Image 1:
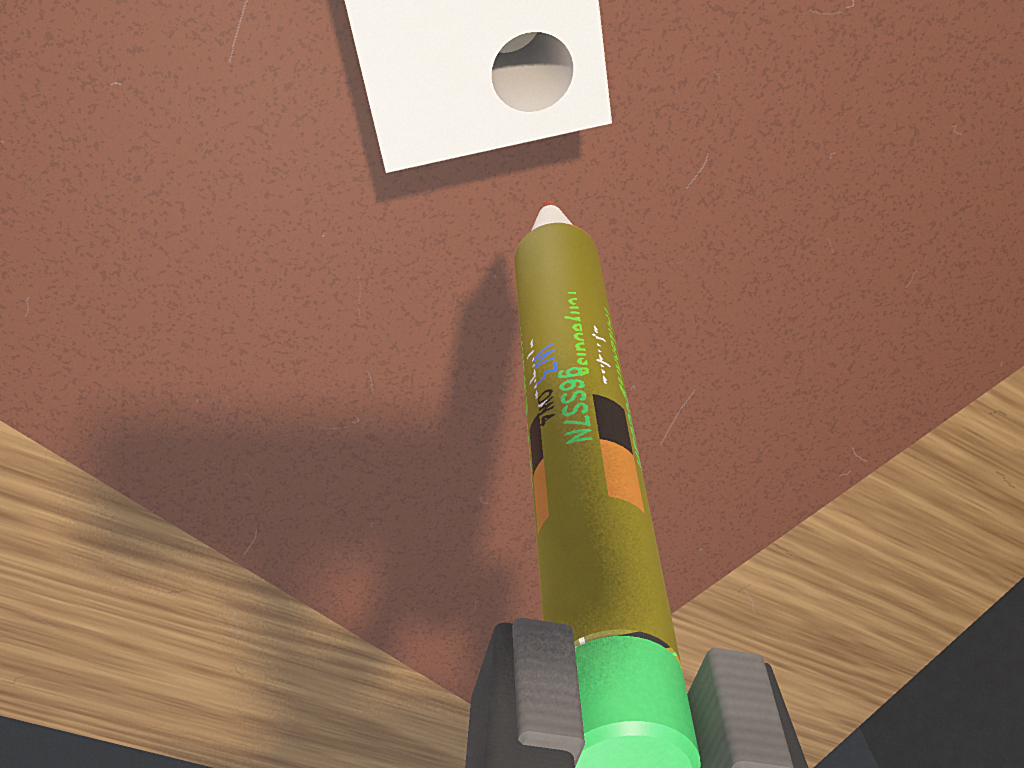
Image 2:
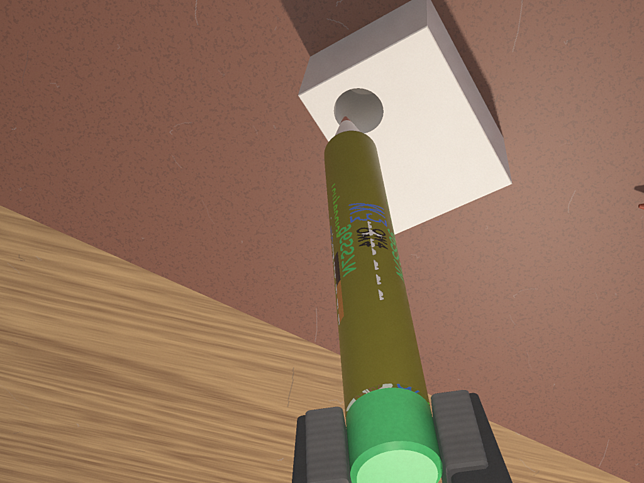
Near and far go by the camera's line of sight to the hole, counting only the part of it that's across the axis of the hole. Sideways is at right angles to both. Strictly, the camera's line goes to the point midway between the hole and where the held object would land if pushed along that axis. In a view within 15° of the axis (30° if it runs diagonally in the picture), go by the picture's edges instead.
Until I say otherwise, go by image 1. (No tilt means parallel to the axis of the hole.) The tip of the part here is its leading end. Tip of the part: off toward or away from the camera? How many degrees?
Away, 5°

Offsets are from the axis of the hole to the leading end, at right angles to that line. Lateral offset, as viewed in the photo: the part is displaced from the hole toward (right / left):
Left

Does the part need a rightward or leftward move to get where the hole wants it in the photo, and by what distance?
Rightward, 8.2 mm

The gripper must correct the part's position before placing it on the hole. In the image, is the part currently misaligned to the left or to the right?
To the left

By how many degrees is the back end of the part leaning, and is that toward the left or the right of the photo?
6°, toward the left.

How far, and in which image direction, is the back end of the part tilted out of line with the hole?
6° to the left

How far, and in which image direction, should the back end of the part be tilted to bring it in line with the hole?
6° to the right

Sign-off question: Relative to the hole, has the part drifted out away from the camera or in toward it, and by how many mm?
Out away from the camera, 11.1 mm

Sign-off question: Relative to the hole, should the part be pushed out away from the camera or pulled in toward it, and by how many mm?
In toward the camera, 11.1 mm

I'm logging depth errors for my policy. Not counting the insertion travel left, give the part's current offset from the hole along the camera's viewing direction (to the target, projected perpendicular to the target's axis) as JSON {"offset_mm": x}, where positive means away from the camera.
{"offset_mm": 11.1}
